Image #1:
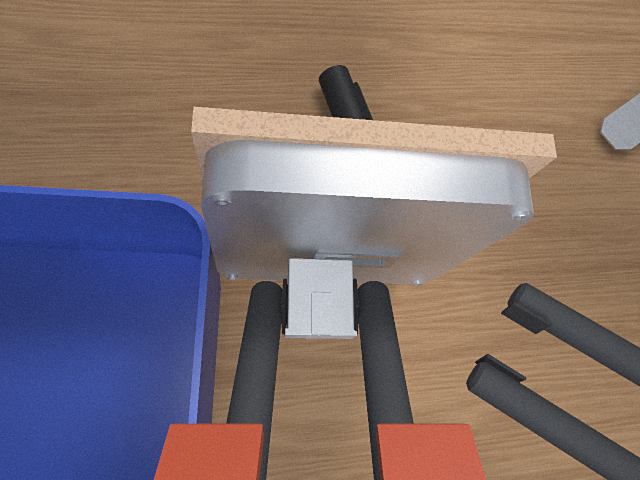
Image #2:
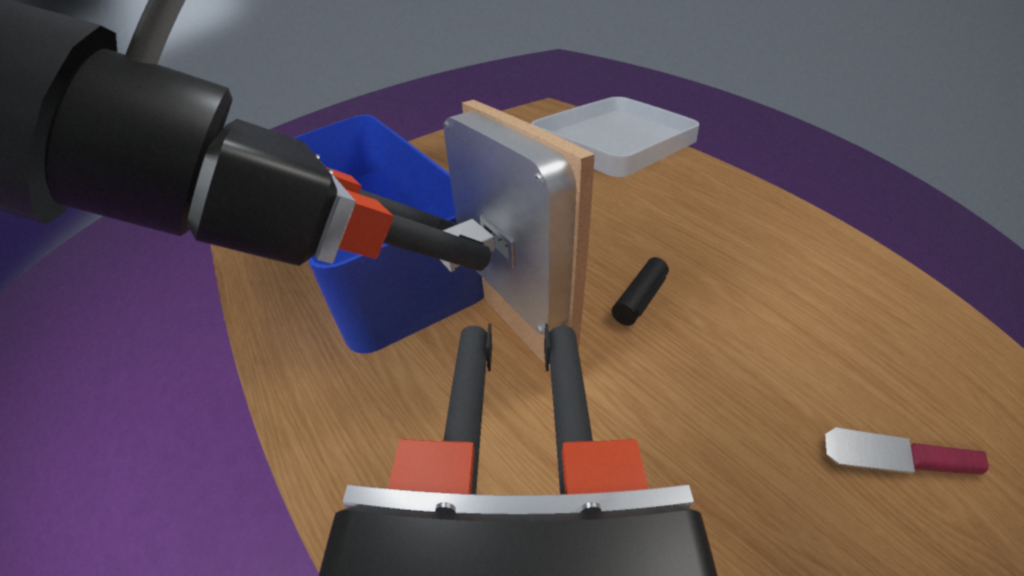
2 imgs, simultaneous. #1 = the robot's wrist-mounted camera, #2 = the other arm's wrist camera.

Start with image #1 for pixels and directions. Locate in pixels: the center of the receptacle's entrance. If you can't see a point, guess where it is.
(355, 261)
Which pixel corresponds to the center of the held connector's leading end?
(319, 262)
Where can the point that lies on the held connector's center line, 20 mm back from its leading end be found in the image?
(319, 322)
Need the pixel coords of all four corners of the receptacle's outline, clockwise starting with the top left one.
(325, 256), (389, 259), (382, 265), (321, 263)
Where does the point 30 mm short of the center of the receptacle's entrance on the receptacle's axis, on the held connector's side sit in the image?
(357, 353)
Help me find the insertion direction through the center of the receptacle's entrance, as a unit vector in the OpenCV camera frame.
[0.00, -0.95, 0.30]
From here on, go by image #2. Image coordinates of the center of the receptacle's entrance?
(495, 241)
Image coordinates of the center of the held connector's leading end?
(483, 234)
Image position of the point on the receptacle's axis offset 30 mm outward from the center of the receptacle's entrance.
(439, 265)
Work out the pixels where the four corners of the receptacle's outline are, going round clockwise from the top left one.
(483, 223), (507, 244), (508, 260), (485, 238)
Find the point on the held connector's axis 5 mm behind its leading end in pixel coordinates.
(474, 237)
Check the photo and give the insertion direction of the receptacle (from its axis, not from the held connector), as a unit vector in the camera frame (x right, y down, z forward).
[0.82, -0.41, 0.39]
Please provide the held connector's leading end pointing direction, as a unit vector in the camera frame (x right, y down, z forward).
[0.82, -0.41, 0.39]
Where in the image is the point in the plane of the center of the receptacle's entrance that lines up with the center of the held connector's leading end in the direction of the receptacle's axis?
(483, 234)
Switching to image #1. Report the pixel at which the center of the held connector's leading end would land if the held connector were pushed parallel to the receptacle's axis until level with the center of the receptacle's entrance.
(319, 261)
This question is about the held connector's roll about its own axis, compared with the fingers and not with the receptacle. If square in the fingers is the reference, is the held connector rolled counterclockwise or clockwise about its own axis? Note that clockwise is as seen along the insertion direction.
Clockwise
